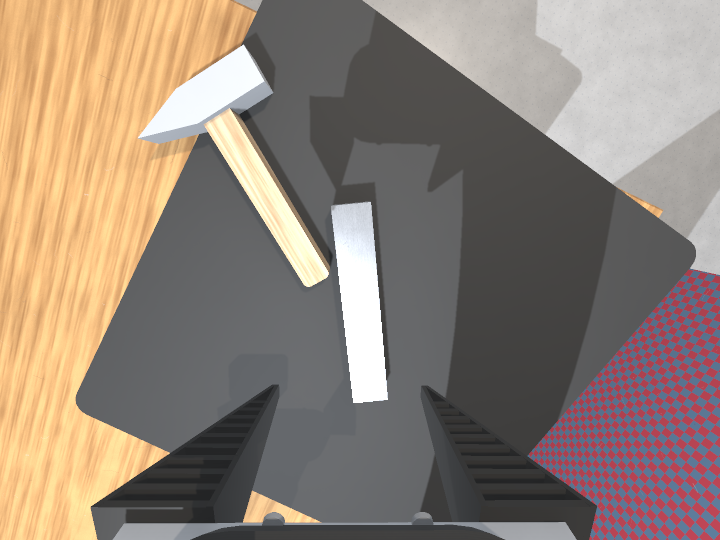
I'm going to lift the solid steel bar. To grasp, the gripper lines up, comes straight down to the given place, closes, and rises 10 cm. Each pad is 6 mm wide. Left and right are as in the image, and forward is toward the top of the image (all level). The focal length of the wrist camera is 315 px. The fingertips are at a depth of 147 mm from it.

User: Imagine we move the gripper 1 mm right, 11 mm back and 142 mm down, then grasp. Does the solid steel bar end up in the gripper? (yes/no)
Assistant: yes

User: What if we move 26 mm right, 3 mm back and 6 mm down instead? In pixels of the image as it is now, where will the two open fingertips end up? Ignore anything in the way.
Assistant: [336, 388] and [471, 389]

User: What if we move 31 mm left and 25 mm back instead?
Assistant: [217, 436] and [354, 437]
